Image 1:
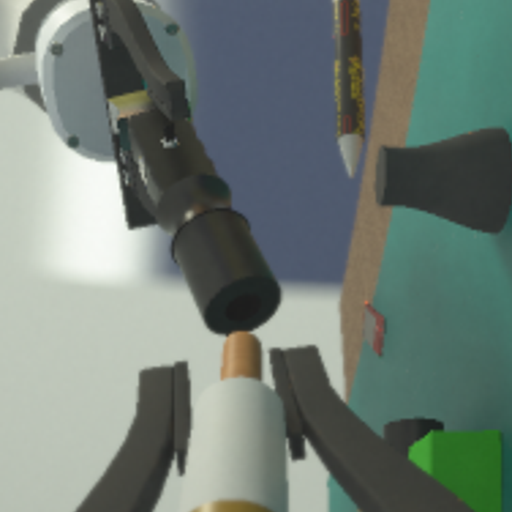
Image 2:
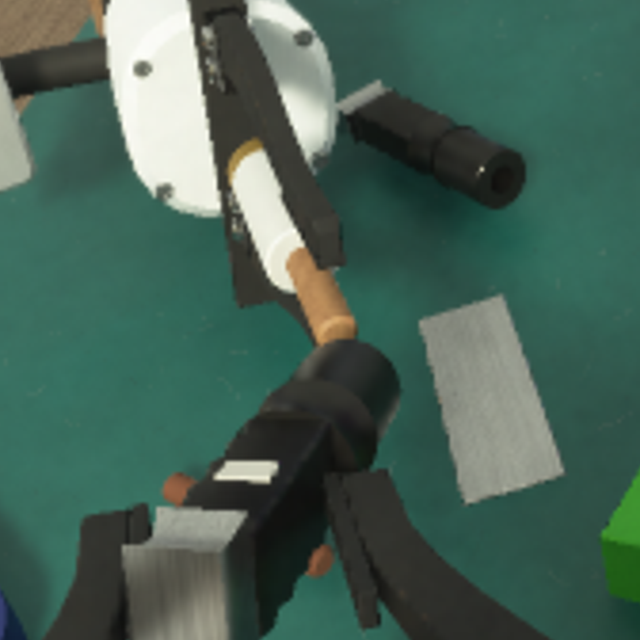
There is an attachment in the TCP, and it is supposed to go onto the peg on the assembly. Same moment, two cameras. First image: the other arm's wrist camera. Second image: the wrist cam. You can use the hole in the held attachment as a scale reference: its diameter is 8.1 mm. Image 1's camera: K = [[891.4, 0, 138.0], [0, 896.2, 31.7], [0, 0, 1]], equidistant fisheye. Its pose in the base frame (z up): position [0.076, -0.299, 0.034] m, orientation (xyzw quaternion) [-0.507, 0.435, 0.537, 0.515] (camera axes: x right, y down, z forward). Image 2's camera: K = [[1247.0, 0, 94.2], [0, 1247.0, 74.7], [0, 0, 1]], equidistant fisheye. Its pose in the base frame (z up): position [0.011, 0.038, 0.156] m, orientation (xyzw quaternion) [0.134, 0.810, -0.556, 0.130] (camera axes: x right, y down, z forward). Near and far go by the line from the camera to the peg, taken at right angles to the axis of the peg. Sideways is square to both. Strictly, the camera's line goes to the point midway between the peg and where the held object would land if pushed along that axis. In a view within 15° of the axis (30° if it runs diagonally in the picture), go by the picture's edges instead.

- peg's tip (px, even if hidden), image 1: (242, 346)
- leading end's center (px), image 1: (243, 307)
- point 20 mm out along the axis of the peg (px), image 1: (244, 307)
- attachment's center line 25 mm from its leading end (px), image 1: (206, 231)
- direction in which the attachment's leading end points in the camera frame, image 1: [0.25, 0.47, -0.85]
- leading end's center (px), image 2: (348, 388)
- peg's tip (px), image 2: (338, 336)
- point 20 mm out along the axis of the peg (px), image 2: (368, 403)
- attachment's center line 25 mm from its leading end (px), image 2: (309, 446)
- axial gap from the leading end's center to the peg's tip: 14.9 mm
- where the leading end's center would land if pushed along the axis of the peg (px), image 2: (327, 339)
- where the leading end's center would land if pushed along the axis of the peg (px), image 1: (242, 337)
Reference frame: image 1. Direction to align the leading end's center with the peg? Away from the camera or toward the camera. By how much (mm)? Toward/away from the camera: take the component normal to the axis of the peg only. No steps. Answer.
2.0 mm away
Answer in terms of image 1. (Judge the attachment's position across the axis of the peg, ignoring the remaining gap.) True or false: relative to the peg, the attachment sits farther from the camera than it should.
False
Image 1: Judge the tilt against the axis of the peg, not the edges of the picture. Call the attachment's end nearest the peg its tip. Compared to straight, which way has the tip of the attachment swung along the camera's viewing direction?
Away from the camera
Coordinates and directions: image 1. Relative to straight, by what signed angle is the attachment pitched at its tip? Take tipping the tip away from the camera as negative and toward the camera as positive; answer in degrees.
-24°
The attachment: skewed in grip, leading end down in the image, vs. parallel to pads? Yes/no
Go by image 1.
yes
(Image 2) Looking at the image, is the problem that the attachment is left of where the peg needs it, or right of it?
It's left of it.
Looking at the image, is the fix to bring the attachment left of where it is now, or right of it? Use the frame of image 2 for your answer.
The fix is to bring it right.
